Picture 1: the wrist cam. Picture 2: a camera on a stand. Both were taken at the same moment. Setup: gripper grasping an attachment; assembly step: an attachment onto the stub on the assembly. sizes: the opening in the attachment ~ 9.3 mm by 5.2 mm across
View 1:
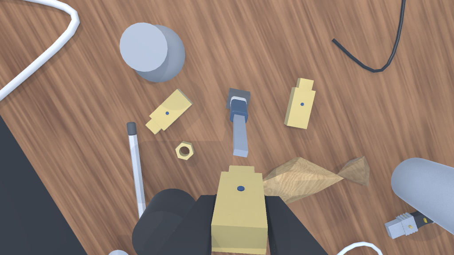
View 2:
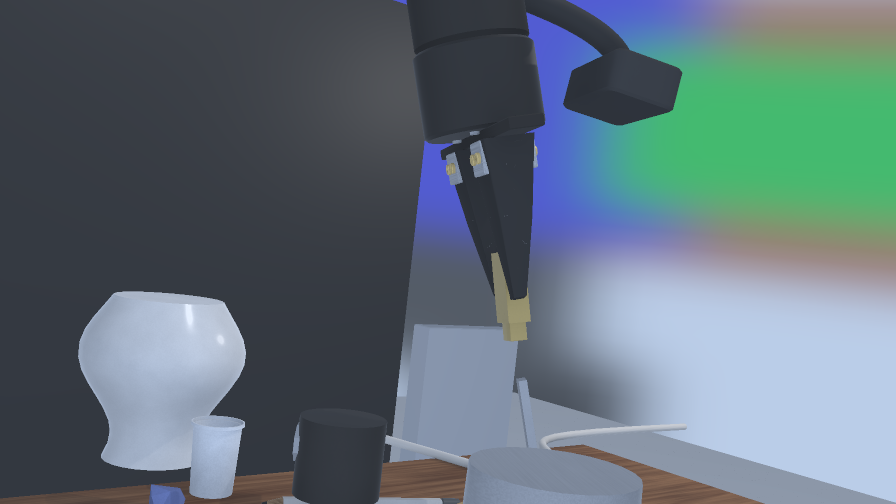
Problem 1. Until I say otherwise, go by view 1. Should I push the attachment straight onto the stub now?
Not yet. Tilt the attachment's rear end 3° right and 5° away from the camera, pivoting on its leading end. Turn it 11° clockwise, as seen from its rear end. Then guide it straight on.
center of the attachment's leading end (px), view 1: (241, 173)
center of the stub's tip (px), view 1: (240, 153)
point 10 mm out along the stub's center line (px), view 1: (241, 161)
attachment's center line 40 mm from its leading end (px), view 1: (239, 225)
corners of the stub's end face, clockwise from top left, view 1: (234, 148), (248, 151), (246, 157), (233, 155)
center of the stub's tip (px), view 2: (521, 379)
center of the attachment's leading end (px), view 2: (515, 340)
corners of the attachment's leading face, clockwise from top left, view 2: (503, 340), (519, 338), (527, 339), (511, 341)
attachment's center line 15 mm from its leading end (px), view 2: (512, 312)
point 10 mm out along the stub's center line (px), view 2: (518, 360)
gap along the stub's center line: 21.1 mm
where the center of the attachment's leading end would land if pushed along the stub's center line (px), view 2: (521, 379)
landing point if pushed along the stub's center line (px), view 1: (240, 153)

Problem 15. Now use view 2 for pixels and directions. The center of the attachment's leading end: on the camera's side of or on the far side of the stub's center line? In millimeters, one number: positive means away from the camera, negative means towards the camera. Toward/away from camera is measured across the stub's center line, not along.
0.0
